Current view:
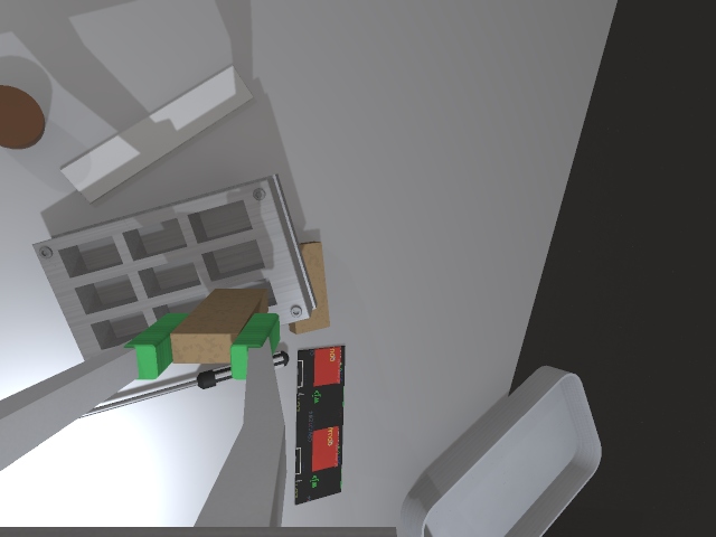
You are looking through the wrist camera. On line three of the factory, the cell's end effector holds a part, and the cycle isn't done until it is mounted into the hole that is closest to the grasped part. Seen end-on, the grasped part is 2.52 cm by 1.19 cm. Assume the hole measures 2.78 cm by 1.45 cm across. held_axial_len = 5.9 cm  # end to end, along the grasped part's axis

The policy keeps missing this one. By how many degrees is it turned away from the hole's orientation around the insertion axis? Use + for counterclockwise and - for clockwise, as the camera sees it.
-15°

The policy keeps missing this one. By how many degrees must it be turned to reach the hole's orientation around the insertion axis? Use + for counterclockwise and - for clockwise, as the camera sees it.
15°

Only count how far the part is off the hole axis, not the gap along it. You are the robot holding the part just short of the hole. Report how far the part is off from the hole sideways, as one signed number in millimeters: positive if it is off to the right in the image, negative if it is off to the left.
-1.5 mm
